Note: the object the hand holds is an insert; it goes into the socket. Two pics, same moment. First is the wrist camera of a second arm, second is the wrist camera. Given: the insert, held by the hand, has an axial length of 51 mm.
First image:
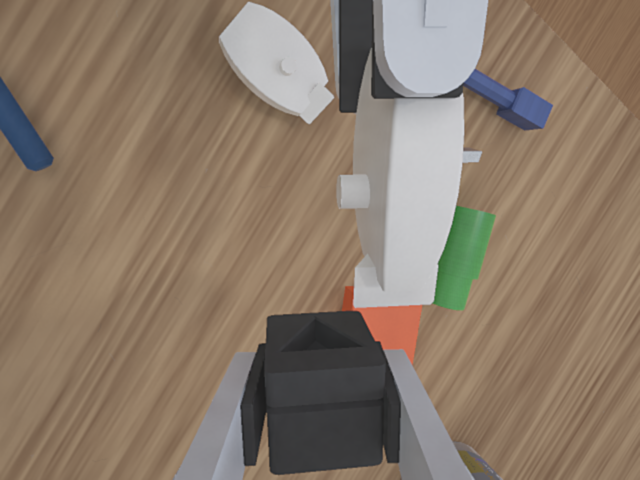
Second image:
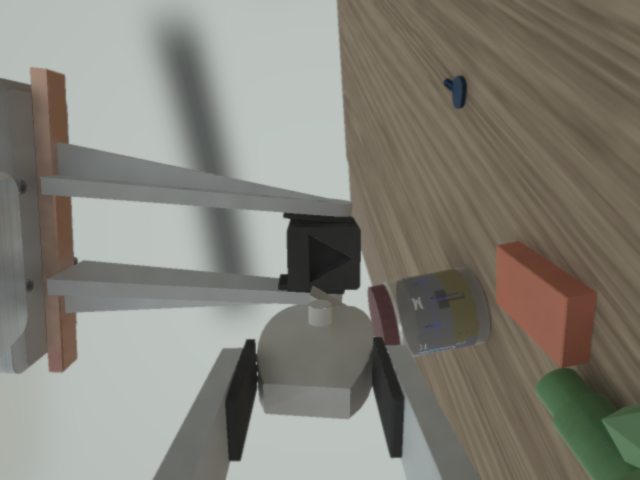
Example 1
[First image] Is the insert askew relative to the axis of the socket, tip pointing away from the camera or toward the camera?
away

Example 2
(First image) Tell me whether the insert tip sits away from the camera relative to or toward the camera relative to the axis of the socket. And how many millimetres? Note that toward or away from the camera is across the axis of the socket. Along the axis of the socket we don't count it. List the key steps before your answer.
The first image: tip at (387, 295), socket at (319, 336)
The second image: tip at (327, 308), socket at (323, 259)
Let g be the gap along the axis, d the offset away from the first image's camera, and s the offset to the right in the first image
s ≈ 14.7 mm
In the first image it looks 8.7 mm out along the axis: 0.89 g + 0.45 d - 0.04 s = 8.7
In the second image it looks -0.5 mm across the axis (right is positive): 0.96 d - 0.28 s = -0.5
Solving: g = 8.5 mm, d = 3.8 mm
So: away, 3.8 mm

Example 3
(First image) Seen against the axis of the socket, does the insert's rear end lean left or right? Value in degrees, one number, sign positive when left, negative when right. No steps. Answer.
-2

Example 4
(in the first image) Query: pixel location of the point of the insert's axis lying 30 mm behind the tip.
(398, 157)

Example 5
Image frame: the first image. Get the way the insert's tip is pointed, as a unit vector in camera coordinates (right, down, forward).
[-0.01, 0.93, 0.36]

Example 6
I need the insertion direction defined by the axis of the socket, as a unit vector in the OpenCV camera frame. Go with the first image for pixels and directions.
[0.01, 0.97, 0.24]

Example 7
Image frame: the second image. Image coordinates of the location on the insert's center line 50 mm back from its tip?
(307, 397)

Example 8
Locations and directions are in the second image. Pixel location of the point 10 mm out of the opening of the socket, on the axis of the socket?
(324, 267)

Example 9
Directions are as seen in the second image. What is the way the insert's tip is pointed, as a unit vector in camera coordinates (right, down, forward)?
[0.11, -0.23, 0.97]

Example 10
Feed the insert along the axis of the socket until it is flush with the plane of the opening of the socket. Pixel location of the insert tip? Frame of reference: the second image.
(326, 299)

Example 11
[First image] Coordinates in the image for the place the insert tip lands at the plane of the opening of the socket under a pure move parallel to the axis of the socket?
(386, 330)
